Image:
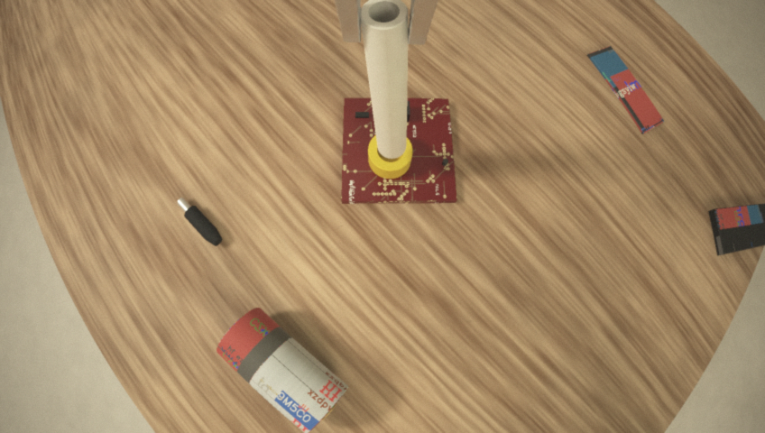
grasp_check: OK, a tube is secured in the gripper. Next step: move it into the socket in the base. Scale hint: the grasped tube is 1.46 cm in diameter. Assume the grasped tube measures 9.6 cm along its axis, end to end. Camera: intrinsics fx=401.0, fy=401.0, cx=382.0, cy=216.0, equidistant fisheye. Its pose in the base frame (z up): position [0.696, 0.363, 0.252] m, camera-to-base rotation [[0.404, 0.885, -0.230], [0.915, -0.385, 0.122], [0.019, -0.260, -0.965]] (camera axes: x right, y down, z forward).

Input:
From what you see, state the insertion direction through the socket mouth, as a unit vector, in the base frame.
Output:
[0.00, 0.00, -1.00]
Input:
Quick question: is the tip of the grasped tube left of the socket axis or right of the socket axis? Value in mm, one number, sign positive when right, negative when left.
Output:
+1
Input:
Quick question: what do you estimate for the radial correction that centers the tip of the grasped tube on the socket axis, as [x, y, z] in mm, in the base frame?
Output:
[-4.2, 1.8, 0.0]
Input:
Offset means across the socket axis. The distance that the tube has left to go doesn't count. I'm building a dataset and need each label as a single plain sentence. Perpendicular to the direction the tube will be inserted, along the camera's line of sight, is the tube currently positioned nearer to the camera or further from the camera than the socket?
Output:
It is positioned nearer to the camera.
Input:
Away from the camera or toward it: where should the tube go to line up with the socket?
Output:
Away from it
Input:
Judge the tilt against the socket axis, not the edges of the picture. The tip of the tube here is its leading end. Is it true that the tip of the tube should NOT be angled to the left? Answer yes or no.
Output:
no
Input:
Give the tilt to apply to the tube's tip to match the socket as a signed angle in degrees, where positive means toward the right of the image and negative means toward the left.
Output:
-3.7°
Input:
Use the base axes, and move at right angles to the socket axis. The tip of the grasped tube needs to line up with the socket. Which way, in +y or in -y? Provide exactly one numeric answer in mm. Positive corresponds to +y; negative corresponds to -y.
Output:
+2
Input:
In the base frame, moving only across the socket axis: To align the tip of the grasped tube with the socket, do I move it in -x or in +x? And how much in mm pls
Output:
4 mm -x
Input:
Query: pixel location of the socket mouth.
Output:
(390, 149)
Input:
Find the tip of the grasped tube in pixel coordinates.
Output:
(391, 145)
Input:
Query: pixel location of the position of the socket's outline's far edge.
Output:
(391, 137)
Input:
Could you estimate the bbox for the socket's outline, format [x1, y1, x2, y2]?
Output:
[377, 137, 403, 162]
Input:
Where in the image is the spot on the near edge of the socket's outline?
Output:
(389, 162)
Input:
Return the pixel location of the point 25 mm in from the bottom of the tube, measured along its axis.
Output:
(390, 121)
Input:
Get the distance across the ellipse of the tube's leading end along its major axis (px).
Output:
29
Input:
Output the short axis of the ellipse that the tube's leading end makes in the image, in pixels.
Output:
26
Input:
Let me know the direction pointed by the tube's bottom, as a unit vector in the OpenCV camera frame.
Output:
[0.05, 0.26, 0.96]
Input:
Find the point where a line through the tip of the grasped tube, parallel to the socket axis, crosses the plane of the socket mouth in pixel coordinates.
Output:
(390, 157)
